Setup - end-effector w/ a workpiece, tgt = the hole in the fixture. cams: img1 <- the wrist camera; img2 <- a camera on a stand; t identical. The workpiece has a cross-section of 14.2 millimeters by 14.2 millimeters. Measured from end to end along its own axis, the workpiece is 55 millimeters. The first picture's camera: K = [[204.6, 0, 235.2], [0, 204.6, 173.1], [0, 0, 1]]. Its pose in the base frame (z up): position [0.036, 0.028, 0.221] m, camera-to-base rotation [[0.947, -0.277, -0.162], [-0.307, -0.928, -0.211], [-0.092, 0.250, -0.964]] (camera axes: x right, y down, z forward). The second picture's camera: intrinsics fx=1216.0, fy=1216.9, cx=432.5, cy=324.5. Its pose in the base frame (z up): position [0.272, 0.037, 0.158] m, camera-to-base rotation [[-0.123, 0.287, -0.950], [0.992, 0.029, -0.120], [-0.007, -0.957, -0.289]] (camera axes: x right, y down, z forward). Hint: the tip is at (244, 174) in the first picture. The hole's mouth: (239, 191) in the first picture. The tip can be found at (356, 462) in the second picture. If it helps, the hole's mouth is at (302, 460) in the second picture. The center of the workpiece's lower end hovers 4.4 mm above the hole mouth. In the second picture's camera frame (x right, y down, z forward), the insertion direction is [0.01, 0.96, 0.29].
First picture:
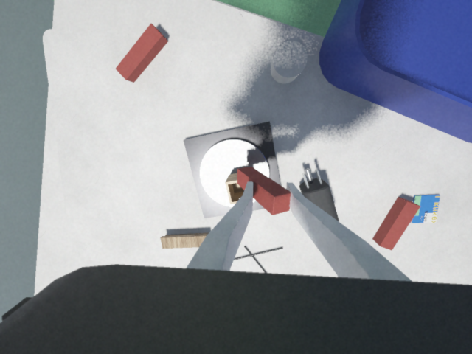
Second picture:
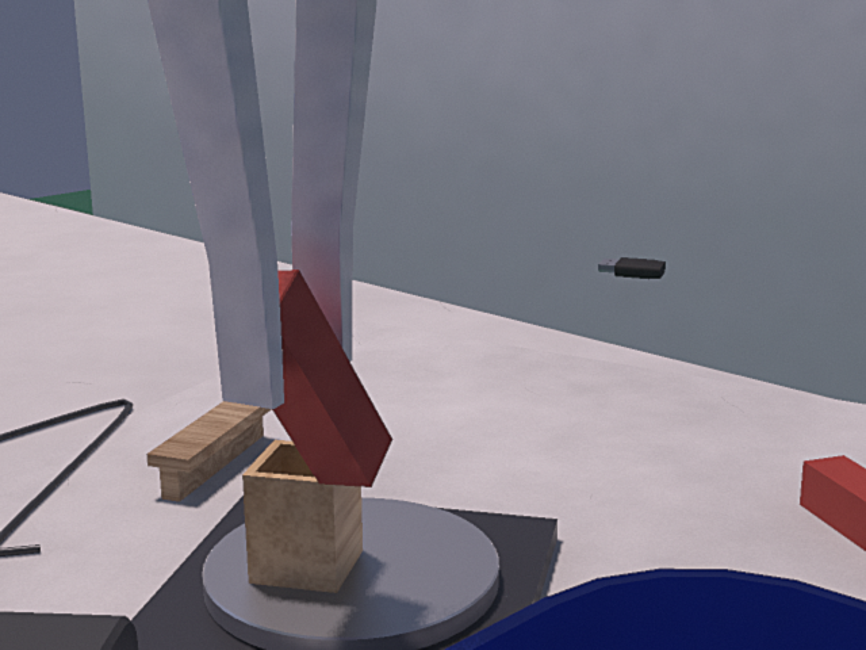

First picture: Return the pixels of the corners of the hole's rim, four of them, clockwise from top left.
(227, 184), (246, 181), (250, 199), (231, 202)
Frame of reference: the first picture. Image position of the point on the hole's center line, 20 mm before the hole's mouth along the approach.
(237, 199)
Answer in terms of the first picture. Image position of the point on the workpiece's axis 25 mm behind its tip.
(258, 186)
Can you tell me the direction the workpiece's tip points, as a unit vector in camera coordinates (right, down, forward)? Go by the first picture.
[-0.42, -0.35, 0.84]
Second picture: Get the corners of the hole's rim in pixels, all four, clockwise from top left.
(280, 443), (349, 449), (326, 478), (254, 471)
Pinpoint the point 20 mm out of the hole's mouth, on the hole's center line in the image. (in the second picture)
(299, 383)
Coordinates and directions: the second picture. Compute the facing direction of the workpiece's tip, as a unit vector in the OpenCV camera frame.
[0.33, 0.70, 0.63]
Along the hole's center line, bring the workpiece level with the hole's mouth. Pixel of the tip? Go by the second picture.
(357, 480)
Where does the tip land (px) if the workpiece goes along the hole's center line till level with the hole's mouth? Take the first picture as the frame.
(244, 173)
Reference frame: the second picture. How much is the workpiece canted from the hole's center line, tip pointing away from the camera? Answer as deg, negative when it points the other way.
23
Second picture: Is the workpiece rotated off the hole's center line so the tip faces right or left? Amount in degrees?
21 deg right
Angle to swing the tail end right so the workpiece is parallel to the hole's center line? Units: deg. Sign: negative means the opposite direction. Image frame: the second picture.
21
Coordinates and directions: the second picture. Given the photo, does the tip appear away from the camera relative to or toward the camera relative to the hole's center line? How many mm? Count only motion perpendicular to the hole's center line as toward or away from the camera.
13.1 mm toward
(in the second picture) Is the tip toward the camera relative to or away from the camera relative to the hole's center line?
Toward
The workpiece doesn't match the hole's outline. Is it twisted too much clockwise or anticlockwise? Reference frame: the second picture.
clockwise
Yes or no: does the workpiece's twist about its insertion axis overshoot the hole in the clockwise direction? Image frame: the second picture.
Yes
